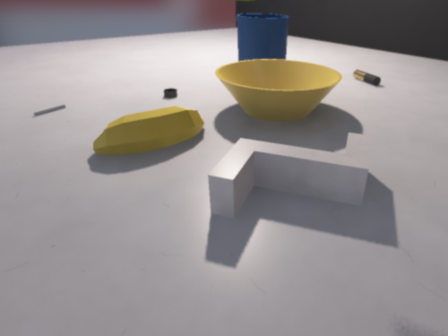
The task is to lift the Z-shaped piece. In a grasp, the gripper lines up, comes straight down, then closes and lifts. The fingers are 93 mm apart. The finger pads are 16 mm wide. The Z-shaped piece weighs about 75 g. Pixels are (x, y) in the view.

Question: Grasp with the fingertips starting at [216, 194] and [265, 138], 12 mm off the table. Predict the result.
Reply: A finger hits the Z-shaped piece on the way in.
